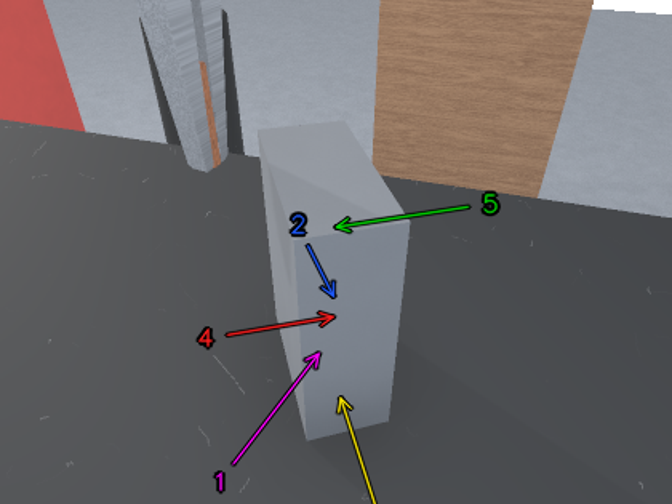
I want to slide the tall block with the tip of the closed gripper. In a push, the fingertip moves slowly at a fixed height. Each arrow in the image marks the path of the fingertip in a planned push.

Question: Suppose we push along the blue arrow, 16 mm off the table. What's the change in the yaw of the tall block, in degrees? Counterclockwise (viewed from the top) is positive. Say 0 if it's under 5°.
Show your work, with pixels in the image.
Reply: The push goes from (307, 245) to (333, 296).
In the image, it goes mostly down.
The center of mass is at (325, 281). Projected to the push's height, it's at (326, 336).
The push's line passes right of the center of mass.
Pushing down, right of the center of mass, turns it clockwise.
Answer: -6
